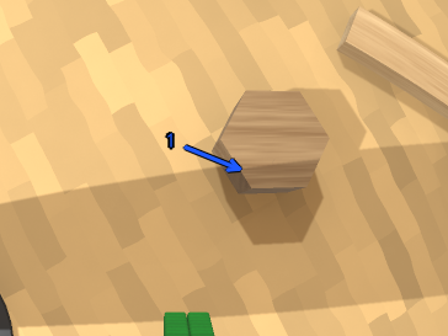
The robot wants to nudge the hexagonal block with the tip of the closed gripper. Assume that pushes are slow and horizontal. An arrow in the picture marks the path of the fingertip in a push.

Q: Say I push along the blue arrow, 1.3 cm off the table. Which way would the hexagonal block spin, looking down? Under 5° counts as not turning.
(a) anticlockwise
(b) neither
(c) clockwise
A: a
